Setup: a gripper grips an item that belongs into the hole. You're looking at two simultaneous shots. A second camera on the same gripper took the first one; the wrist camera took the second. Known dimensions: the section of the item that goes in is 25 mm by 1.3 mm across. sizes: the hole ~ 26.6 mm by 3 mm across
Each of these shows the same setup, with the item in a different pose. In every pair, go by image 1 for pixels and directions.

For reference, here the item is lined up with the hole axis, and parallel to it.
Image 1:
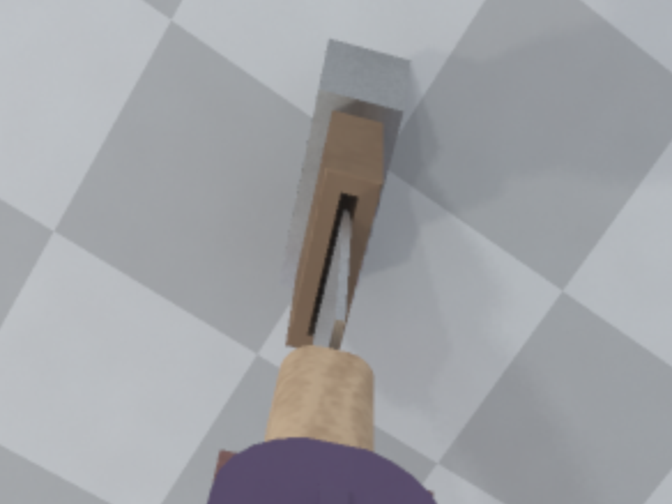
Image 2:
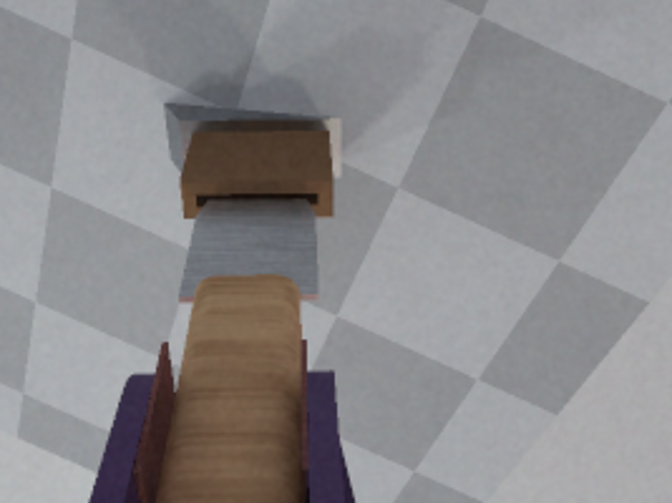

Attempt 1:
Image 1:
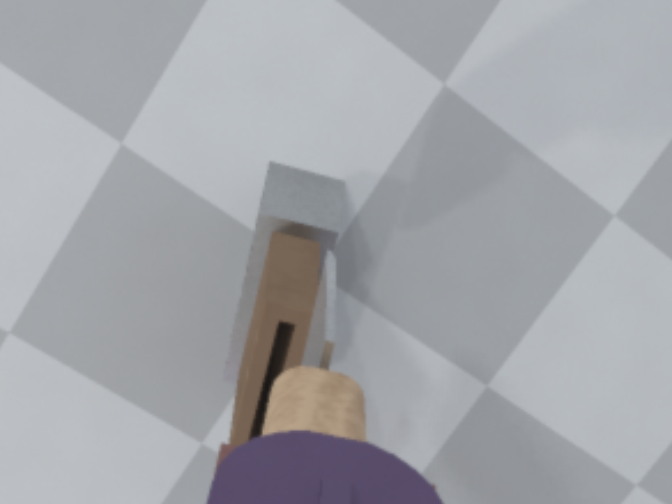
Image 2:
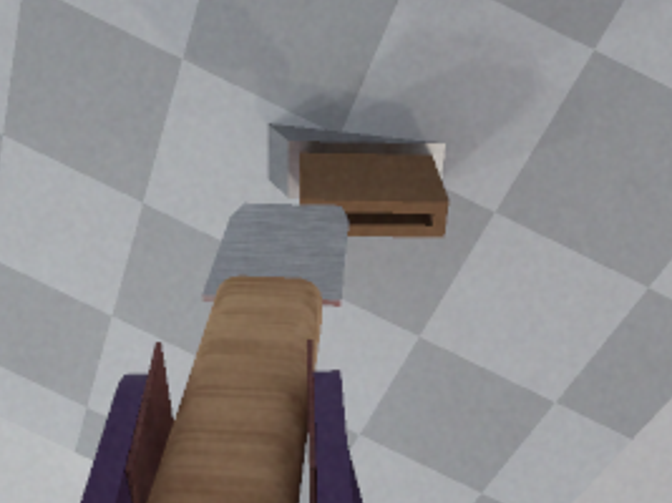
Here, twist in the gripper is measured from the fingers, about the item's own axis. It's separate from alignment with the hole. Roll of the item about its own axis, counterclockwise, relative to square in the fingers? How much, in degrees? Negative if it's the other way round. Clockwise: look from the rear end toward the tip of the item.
0.1
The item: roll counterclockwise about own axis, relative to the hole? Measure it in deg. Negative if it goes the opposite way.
1.9
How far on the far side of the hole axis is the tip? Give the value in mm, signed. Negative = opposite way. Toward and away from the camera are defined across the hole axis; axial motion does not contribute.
-17.2
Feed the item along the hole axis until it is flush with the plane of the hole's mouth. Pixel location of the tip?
x=316, y=303
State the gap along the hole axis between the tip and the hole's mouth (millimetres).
2.1 mm
